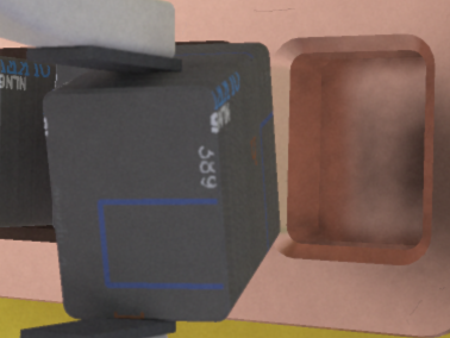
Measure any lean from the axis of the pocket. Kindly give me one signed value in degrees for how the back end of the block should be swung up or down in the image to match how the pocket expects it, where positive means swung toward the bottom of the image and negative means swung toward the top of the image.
-14°

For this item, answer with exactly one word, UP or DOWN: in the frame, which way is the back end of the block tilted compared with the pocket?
DOWN

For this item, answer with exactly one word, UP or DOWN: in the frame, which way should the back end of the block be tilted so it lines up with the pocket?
UP

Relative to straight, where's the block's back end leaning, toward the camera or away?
It's leaning toward the camera.

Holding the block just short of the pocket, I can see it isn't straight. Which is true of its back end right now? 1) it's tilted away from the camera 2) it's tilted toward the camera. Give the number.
2

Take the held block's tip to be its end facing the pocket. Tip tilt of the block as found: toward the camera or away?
As found, the tip is tilted 17° away from the camera.

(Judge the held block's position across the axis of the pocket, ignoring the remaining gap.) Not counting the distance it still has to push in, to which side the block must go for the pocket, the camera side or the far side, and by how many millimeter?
To the camera side, 9.9 mm.

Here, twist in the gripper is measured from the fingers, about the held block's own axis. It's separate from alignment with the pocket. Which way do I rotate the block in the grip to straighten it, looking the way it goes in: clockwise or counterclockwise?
clockwise
